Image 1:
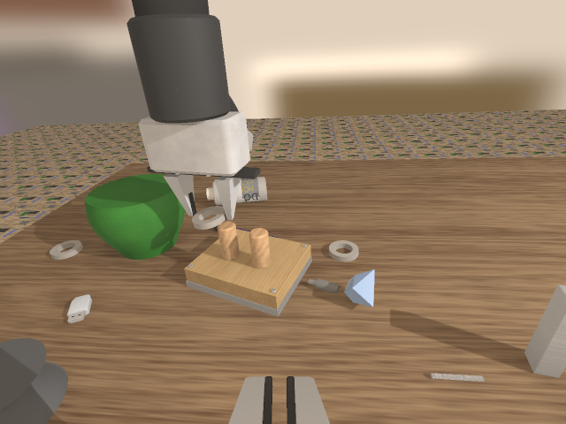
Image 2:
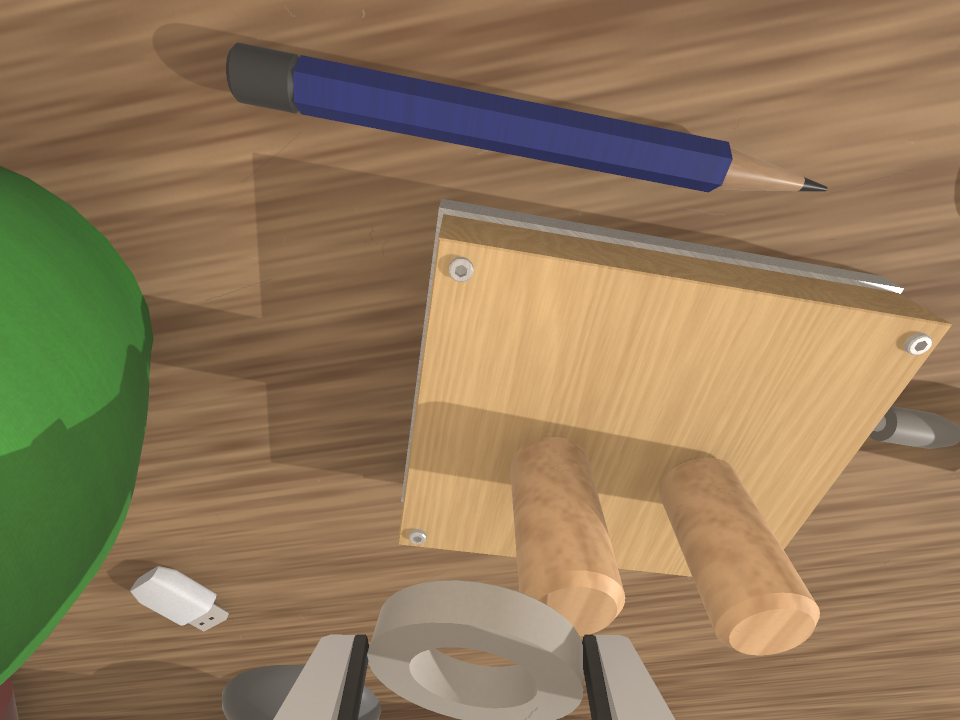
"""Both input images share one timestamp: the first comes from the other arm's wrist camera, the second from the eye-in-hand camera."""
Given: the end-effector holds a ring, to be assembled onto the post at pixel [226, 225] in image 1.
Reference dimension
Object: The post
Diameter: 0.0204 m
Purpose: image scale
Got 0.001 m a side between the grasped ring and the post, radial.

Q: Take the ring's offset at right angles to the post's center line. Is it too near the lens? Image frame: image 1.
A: No

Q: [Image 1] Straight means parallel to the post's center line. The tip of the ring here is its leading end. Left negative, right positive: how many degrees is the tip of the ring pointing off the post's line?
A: 10°

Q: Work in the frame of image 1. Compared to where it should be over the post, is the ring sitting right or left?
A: left
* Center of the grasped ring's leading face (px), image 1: (210, 220)
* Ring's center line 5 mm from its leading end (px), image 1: (209, 216)
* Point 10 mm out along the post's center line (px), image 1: (225, 217)
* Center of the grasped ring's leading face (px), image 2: (478, 637)
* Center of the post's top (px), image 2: (574, 613)
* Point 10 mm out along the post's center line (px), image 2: (583, 667)
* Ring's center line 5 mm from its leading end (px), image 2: (474, 666)
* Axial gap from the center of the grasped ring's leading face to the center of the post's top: 4.4 mm
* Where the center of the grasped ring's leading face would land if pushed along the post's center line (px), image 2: (478, 614)
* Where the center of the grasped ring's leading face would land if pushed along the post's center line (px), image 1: (211, 223)
